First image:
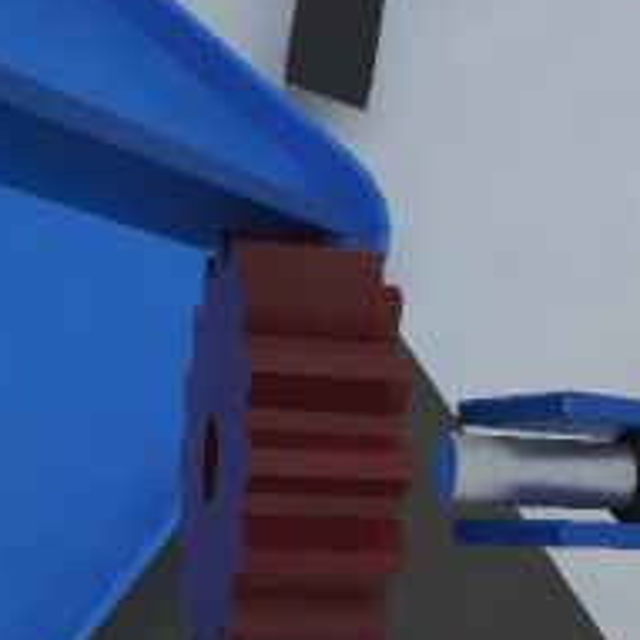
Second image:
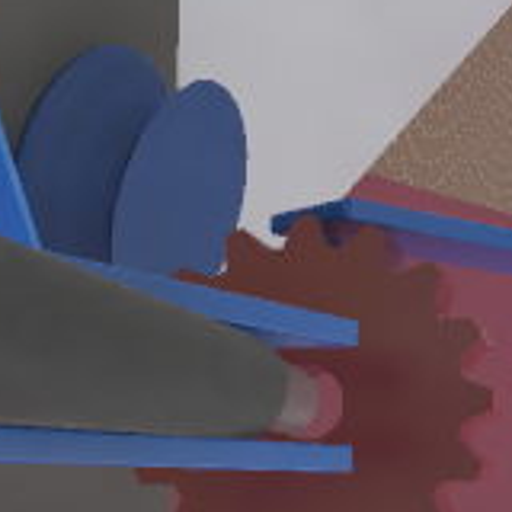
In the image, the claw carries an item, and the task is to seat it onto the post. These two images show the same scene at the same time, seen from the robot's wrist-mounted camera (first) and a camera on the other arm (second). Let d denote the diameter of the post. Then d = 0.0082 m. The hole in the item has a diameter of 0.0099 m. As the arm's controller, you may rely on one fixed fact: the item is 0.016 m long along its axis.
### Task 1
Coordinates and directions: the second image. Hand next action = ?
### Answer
It's lined up and straight, so push it straight on.
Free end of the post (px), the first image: [445, 468]
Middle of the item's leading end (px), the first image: [350, 465]
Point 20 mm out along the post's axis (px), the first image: [274, 460]
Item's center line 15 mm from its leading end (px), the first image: [216, 459]
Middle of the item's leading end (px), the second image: [305, 402]
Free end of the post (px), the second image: [285, 398]
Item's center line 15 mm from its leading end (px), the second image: [329, 408]
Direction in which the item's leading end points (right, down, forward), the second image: [-0.08, -0.03, -1.00]
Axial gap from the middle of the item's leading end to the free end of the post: 11 mm
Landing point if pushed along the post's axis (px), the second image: [285, 397]
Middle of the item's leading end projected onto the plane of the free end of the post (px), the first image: [445, 469]
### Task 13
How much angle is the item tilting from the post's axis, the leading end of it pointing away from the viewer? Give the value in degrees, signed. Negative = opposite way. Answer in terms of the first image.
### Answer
0
